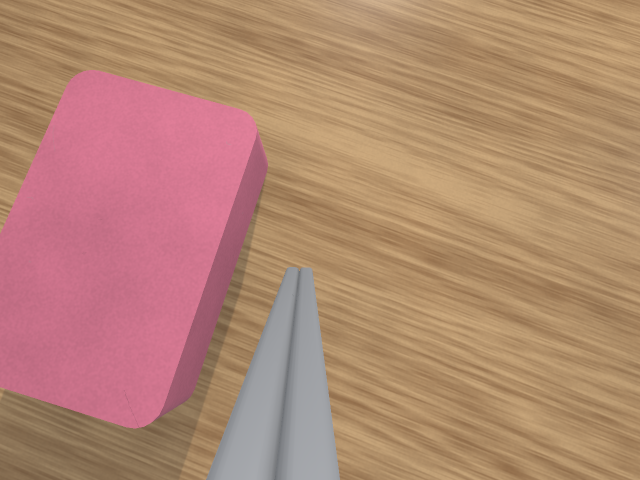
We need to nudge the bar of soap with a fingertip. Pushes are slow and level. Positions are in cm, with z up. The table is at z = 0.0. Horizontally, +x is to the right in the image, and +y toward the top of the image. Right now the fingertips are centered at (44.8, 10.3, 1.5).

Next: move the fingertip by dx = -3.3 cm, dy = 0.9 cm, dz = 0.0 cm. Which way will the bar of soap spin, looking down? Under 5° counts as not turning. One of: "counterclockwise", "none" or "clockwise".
none
